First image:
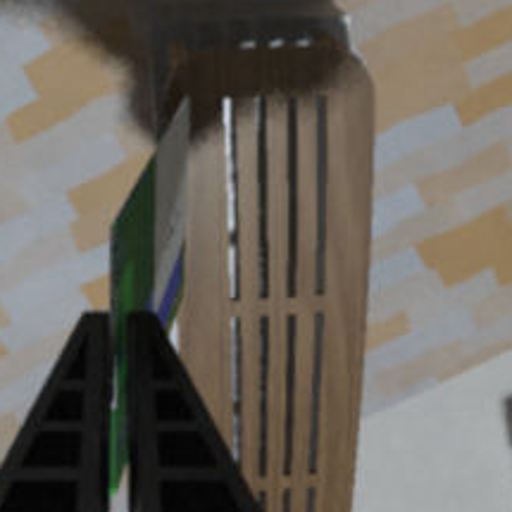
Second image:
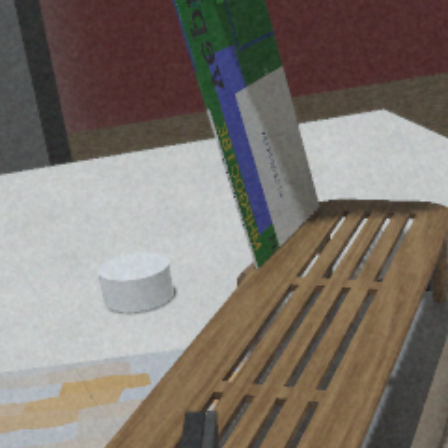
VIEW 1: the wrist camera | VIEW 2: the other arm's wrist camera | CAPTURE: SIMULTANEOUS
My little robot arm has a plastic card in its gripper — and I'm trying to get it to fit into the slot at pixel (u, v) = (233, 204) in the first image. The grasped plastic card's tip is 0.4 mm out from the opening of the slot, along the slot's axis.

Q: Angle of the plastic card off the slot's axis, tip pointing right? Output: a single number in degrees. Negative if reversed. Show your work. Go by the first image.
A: Tip at [185, 198]
50 mm back along its center line: [150, 283]
If it were straight, that would be at [200, 284]
The difference has a component of 49.2 px left
At about 4.87 px/mm, that's 49.2 / 4.87 = 10.1 mm
Its tail end leans asin(10.1 / 50) = 12° that way, so its tip points right
Final answer: +12
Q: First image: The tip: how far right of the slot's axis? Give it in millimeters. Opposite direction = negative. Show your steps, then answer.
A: Tip at [185, 198], slot at [233, 204]
Gap along the axis ≈ 0.4 mm
Pushed straight in, it lands at [185, 197]
Its miss has a component of 45.4 px left
Scale that way ≈ 3.92 px/mm
Offset = 45.4 / 3.92 = 11.6 mm
Final answer: -11.6
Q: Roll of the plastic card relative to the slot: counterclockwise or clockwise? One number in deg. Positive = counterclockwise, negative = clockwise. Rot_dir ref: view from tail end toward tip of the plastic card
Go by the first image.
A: -4
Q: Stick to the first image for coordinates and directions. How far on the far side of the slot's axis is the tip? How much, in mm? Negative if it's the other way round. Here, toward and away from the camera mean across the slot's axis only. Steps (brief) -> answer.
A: The first image: tip at [185, 198], slot at [233, 204]
The second image: tip at [290, 235], slot at [325, 241]
Let g be the gap along the axis, d the offset away from the first image's camera, and s the offset to the right in the first image
s ≈ -11.6 mm
In the first image it looks -5.0 mm out along the axis: 0.37 g + 0.93 d + 0.06 s = -5.0
In the second image it looks 2.5 mm out along the axis: 0.93 g - 0.36 d - 0.03 s = 2.5
Solving: g = 0.5 mm, d = -4.8 mm
Final answer: -4.8
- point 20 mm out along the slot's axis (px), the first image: [242, 234]
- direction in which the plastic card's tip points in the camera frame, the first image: [0.21, -0.52, 0.83]
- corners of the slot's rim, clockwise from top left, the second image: [342, 211], [350, 211], [304, 277], [295, 276]
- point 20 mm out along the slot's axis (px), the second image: [321, 179]
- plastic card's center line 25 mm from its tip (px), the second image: [268, 159]
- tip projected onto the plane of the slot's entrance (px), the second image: [290, 237]
